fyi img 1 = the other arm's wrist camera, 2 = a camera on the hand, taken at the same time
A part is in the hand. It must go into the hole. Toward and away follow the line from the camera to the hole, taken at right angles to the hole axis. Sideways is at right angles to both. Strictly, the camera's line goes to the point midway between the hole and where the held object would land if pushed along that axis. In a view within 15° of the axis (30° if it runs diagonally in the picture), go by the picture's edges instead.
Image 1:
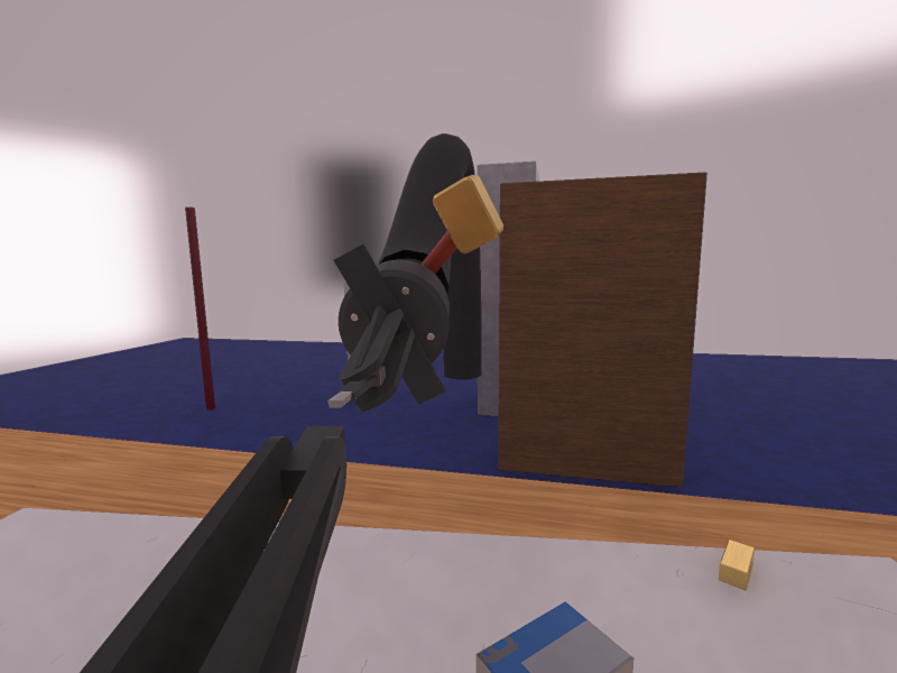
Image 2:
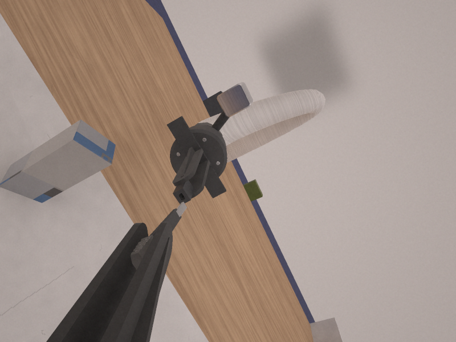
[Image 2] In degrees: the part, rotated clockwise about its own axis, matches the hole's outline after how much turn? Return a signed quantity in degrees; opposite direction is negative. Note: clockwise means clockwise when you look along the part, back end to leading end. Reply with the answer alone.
-2

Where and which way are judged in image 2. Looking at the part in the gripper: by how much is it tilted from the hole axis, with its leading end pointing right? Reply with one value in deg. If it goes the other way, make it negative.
10

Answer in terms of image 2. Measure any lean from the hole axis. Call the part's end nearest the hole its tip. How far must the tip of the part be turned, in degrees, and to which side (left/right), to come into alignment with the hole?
10 degrees, left

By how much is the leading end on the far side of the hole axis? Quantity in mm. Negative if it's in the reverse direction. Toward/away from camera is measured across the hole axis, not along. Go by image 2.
-2.6

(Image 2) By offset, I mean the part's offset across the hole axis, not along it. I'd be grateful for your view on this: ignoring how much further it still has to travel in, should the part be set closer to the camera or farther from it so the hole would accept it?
farther

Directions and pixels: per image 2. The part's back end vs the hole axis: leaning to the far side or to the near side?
far side

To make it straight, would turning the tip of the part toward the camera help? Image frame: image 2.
No

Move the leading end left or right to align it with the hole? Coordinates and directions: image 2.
left

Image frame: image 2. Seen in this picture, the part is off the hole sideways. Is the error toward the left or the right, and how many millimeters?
Toward the right, 3.5 mm

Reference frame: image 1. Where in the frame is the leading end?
(335, 404)

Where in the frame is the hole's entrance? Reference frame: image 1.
(326, 439)

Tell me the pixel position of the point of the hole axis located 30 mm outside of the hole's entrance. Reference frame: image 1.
(347, 399)

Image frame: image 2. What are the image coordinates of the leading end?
(183, 205)

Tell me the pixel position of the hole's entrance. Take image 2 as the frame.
(181, 196)

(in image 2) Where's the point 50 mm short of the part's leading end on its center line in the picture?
(148, 251)

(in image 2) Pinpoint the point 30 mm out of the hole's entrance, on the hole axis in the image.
(174, 215)

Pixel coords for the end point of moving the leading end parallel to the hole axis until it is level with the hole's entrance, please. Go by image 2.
(187, 195)

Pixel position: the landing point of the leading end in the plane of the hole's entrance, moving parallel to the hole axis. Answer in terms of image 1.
(322, 427)
